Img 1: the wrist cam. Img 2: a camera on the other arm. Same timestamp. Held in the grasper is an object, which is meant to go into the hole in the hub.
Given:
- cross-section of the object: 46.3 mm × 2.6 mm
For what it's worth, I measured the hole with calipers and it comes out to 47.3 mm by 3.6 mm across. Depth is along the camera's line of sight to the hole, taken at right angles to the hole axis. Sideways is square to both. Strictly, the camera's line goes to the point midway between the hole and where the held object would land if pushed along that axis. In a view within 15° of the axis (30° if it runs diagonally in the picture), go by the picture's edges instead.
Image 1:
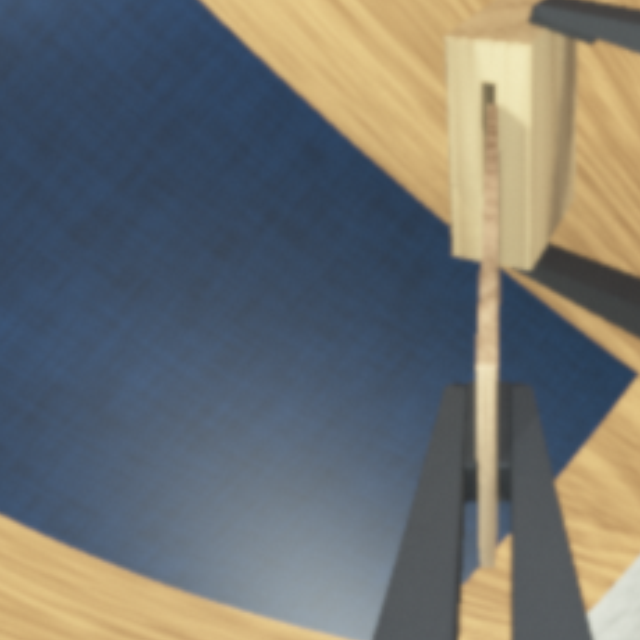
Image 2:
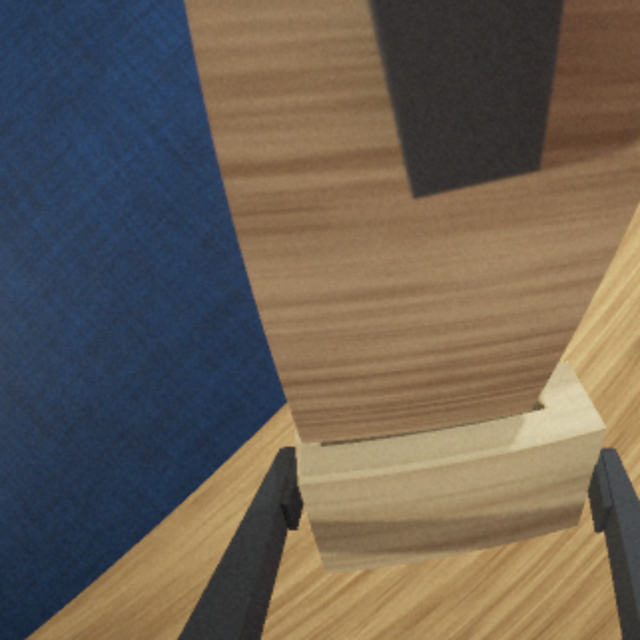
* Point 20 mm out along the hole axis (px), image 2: [432, 354]
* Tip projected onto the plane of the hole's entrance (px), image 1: [497, 185]
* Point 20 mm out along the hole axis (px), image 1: [456, 207]
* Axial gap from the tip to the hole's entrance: 0.28 cm

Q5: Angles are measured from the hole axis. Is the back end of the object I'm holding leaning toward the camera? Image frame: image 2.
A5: Yes.

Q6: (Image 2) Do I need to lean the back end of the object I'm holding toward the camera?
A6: No.
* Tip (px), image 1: [493, 190]
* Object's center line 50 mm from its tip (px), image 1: [491, 306]
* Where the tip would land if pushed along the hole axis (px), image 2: [418, 433]

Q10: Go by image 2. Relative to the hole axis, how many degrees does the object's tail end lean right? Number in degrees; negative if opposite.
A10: +4

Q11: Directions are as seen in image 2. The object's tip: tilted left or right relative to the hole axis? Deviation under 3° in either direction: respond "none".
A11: Left
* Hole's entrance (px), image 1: [488, 170]
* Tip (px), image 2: [418, 425]
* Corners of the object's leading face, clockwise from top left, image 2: [300, 432], [527, 400], [530, 411], [302, 444]
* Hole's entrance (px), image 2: [434, 422]

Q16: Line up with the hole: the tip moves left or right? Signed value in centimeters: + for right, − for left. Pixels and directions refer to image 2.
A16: +0.32

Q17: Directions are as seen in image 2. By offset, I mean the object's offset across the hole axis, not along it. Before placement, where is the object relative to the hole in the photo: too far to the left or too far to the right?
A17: It's too far to the left.
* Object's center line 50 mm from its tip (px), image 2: [439, 296]

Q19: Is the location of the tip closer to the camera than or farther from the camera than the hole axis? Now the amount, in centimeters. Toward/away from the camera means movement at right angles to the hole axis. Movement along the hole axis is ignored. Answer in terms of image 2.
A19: Closer, 0.29 cm

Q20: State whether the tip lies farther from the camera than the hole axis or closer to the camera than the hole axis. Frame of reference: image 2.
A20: Closer

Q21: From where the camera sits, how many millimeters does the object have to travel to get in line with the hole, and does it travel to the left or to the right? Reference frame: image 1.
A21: 4.0 mm, to the left
